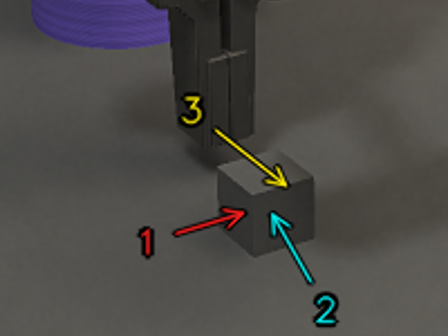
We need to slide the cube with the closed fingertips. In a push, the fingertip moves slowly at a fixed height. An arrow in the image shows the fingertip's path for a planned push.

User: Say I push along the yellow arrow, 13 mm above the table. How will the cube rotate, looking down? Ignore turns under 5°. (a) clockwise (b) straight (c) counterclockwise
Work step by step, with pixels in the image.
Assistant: The push goes from (215, 130) to (285, 185).
In the image, it goes mostly right.
The center of mass is at (265, 202).
The push's line passes above the center of mass.
Pushing right, above the center of mass, turns it clockwise.
Answer: a
